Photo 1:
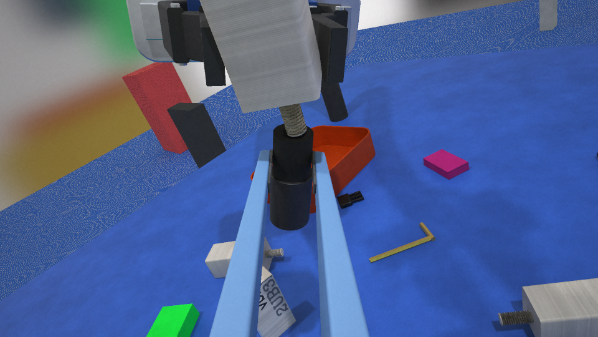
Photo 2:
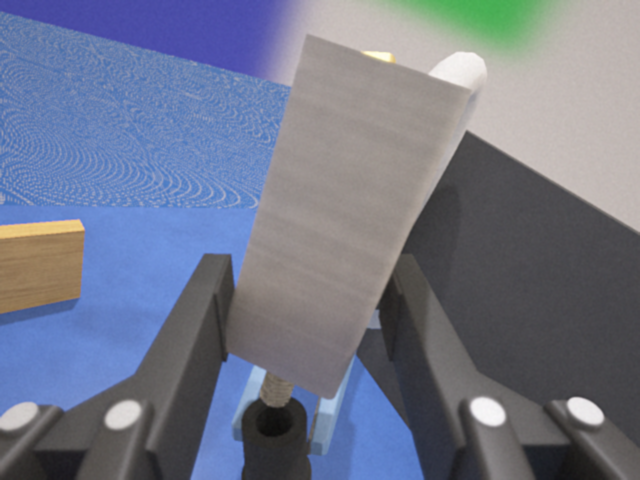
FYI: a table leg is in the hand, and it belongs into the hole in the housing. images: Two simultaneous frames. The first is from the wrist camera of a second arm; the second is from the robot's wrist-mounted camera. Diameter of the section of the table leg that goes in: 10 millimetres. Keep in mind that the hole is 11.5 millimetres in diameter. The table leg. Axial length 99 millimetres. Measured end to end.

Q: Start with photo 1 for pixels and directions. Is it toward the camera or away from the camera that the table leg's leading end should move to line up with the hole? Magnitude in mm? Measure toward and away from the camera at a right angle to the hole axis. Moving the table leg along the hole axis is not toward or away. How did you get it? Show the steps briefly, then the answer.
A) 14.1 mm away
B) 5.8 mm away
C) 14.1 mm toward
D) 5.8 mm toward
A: Photo 1: leading end at (297, 131), hole at (293, 132)
Photo 2: leading end at (274, 394), hole at (274, 418)
Let g be the gap along the axis, d the offset away from photo 1's camera, and s the offset to the right in photo 1
s ≈ 1.7 mm
In photo 1 it looks 0.5 mm out along the axis: 0.88 g + 0.47 d = 0.5
In photo 2 it looks 6.9 mm out along the axis: 0.67 g - 0.7 d + 0.25 s = 6.9
Solving: g = 3.6 mm, d = -5.8 mm
Final answer: B
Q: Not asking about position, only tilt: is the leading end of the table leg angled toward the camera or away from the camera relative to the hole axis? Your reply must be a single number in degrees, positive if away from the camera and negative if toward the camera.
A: 4
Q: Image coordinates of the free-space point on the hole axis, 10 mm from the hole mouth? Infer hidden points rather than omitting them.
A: (294, 113)
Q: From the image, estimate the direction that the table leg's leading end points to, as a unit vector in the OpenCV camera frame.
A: [0.24, 0.77, 0.59]
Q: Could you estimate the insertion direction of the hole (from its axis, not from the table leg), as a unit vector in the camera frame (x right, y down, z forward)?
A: [-0.05, 0.83, 0.56]
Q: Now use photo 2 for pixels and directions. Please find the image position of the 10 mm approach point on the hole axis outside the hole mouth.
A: (273, 393)
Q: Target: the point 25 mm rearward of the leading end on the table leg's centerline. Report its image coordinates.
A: (297, 332)
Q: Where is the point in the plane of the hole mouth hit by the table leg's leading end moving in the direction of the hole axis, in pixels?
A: (274, 403)
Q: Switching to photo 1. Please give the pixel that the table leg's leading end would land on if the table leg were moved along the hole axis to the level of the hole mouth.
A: (296, 138)
